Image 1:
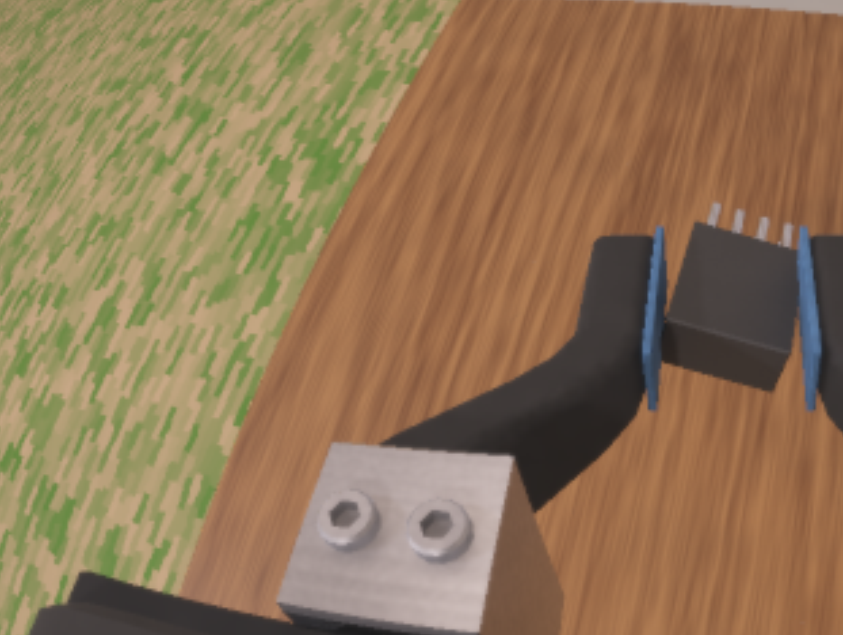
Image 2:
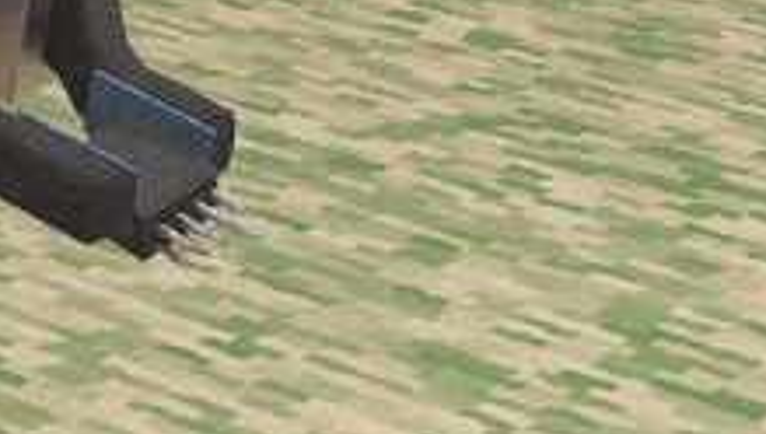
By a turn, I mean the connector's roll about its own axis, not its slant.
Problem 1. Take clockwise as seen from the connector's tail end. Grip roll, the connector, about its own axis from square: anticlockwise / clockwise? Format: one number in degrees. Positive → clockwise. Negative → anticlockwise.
14
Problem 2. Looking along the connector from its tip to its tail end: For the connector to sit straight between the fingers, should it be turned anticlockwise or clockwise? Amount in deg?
14 deg clockwise
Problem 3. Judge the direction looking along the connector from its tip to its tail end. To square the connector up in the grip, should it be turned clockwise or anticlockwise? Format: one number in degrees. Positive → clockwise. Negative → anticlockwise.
14
